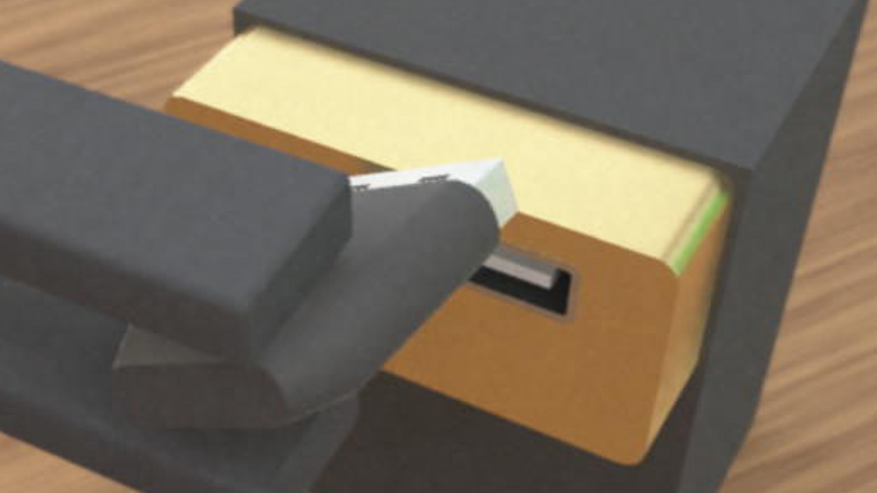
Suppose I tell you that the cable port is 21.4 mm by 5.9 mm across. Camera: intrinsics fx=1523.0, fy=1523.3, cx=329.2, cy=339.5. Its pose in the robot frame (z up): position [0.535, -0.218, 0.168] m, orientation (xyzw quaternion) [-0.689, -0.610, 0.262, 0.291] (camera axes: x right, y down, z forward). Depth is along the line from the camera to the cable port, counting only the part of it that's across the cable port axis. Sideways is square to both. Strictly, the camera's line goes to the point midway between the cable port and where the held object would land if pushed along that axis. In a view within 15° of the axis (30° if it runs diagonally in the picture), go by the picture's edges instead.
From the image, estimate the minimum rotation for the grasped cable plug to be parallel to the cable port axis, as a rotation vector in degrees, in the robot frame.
[4, 5, 3]
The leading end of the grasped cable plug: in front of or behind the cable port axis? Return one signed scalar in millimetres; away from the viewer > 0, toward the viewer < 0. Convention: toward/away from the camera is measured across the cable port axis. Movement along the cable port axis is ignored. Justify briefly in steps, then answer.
Tip at (420, 193), cable port at (470, 259)
Gap along the axis ≈ 3.0 mm
Pushed straight in, it lands at (434, 176)
Its miss has a component of 41.6 px toward the viewer
Scale that way ≈ 7.22 px/mm
Offset = 41.6 / 7.22 = 5.8 mm
=> -5.8
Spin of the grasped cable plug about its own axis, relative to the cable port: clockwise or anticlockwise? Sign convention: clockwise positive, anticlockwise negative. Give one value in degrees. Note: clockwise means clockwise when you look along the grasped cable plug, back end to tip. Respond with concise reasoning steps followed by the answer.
Across its tip, its midline runs from (410, 168) to (428, 218)
Matched to the cable port, that would run from (422, 169) to (417, 216)
So it's rolled about 27° anticlockwise
=> -27
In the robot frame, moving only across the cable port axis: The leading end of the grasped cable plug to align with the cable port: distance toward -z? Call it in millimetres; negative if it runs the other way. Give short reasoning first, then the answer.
Move to the right ≈ 7.9 mm, along [0.53, 0.72, -0.45]
Move away from the viewer ≈ 5.8 mm, along [-0.27, -0.36, -0.89]
z: 7.9 × -0.45 + 5.8 × -0.89 = -8.7 mm
=> 8.7
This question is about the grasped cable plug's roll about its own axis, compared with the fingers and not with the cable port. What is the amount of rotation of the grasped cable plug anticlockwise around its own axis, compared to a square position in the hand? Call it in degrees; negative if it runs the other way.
28
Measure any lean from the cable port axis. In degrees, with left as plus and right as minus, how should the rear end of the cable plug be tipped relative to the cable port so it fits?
-5°
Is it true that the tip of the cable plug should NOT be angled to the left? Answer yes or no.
no
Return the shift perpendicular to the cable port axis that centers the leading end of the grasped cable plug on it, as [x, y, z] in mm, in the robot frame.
[2.7, 3.6, -8.7]
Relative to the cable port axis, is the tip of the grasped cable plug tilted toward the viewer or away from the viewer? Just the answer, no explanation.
Away
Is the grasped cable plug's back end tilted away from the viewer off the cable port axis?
No
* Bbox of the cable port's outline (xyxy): [375, 203, 572, 317]
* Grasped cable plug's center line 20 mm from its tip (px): (306, 295)
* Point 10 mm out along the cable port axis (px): (424, 319)
